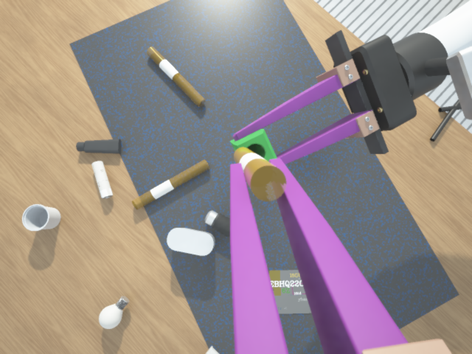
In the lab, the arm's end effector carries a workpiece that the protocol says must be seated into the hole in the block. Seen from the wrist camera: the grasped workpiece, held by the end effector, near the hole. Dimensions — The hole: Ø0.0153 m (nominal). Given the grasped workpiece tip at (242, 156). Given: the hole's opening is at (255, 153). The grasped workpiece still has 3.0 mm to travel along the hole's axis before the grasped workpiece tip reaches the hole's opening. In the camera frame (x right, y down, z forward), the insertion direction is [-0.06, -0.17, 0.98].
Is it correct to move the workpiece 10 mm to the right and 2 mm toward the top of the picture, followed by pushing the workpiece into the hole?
Yes. It's already straight, so go ahead.
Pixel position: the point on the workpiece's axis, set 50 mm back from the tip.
(250, 164)
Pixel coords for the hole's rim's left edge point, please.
(245, 153)
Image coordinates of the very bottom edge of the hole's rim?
(255, 163)
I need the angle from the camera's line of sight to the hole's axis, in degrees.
9°
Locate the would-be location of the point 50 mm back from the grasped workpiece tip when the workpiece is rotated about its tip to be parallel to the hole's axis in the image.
(250, 164)
